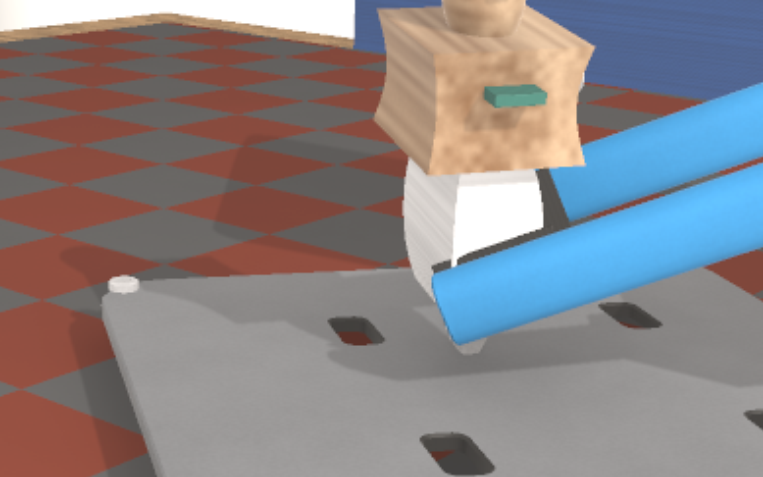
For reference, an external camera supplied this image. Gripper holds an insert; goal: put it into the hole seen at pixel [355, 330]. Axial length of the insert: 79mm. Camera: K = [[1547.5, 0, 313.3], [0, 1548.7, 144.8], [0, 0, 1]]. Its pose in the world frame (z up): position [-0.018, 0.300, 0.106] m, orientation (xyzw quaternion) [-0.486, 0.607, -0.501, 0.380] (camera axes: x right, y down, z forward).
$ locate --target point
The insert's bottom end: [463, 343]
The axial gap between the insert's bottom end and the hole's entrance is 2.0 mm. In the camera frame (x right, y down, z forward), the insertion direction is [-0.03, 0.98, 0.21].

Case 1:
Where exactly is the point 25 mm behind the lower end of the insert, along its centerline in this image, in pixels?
[470, 217]
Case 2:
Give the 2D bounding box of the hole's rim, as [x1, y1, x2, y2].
[330, 317, 382, 344]
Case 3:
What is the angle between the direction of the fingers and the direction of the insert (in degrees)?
66
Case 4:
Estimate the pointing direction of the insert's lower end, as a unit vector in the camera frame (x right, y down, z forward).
[-0.02, 0.95, 0.32]
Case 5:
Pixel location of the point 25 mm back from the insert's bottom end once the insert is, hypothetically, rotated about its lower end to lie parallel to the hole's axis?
[469, 212]
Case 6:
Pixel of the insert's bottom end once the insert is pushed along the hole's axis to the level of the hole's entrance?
[463, 353]
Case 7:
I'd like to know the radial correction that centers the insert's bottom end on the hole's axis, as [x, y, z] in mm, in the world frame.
[16.2, 16.2, 0.0]
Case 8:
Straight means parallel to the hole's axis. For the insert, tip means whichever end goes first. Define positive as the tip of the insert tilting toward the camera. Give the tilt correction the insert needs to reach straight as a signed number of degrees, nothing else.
6
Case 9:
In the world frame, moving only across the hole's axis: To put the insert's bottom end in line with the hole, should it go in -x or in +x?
+x
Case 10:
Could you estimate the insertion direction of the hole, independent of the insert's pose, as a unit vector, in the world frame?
[0.00, 0.00, -1.00]
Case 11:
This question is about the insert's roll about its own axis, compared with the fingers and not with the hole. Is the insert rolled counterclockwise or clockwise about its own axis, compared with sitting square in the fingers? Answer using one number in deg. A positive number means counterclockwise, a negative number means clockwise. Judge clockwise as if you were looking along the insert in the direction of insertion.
21
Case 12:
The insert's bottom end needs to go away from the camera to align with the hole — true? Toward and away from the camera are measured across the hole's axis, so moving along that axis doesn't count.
yes
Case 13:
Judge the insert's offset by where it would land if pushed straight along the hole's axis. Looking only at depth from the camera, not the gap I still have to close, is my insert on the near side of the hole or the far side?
It's on the near side.
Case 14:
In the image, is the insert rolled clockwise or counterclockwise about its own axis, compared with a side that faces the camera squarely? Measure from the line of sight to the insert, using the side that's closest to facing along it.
counterclockwise
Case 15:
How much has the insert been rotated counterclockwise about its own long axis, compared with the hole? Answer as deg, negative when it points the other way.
1
